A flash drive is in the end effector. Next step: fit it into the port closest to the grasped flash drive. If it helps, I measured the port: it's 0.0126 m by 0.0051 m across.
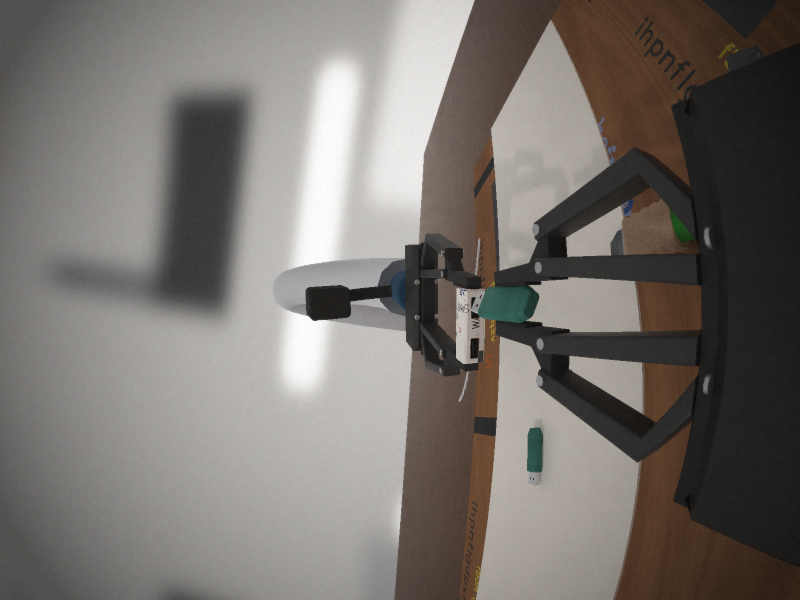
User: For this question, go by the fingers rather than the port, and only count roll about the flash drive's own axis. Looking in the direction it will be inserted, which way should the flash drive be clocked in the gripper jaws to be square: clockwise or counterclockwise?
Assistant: Counterclockwise

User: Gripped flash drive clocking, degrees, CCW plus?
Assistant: -27.1°

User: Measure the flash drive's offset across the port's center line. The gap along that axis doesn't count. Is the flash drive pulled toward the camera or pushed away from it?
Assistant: pulled

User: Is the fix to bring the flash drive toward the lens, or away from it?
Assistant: Away from the lens, 5 mm.

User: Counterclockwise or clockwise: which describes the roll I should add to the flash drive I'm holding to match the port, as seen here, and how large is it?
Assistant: Counterclockwise, 27.1°.

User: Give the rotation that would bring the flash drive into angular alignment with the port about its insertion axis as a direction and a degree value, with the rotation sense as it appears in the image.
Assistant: anticlockwise 27.1 deg

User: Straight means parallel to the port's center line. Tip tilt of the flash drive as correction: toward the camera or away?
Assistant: As correction, the tip should be tilted 1.7° away from the camera.

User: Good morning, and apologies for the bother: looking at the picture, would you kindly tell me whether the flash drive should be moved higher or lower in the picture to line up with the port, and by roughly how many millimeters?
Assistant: Lower, by 3 mm

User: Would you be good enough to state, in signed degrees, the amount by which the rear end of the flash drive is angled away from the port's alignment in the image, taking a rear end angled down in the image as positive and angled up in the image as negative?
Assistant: -6.7°
